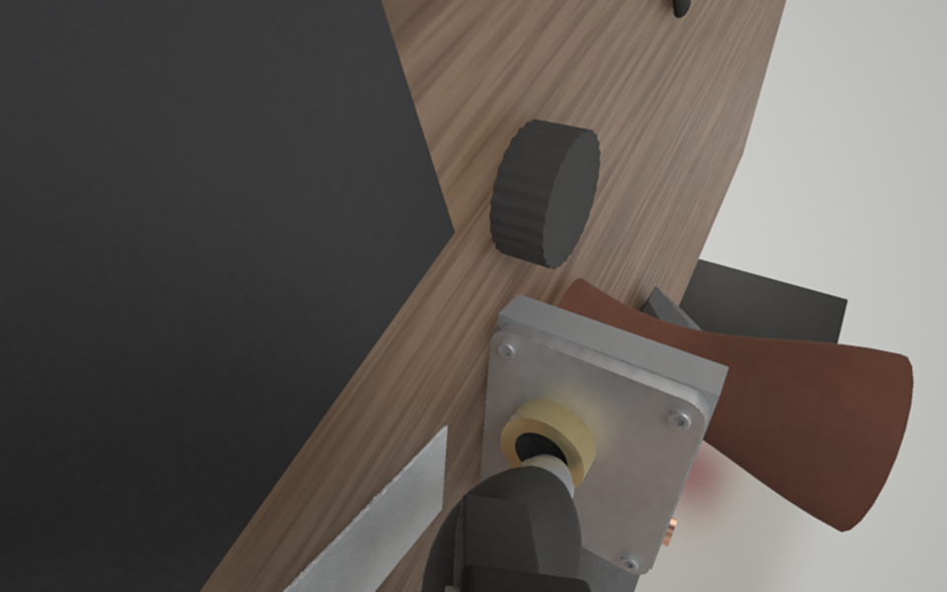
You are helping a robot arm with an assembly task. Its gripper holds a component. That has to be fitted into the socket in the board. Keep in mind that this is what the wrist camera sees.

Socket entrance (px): x=540, y=456
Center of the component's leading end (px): x=550, y=472
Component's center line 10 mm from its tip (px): x=536, y=498
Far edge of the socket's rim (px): x=531, y=471
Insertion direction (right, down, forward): [0.52, -0.44, 0.73]
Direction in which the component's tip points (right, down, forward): [0.45, -0.38, 0.81]
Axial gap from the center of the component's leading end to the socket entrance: 3.6 mm
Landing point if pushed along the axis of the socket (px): x=556, y=462
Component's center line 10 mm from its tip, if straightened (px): x=533, y=500

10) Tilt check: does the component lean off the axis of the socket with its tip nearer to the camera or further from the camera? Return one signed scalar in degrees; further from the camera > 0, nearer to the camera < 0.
6

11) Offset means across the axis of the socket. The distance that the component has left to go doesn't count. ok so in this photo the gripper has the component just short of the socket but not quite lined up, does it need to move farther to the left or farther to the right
farther to the left

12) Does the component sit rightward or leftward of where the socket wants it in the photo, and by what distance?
Rightward, 4.3 mm

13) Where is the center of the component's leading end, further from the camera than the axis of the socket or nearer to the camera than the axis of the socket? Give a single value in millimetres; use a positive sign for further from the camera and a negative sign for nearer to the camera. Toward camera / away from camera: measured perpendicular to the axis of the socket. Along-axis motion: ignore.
-1.4

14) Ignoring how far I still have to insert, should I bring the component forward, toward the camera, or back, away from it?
I should bring it back.

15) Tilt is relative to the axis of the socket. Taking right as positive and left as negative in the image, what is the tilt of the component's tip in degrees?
-3°

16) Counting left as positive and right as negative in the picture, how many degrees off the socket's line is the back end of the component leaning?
-3°
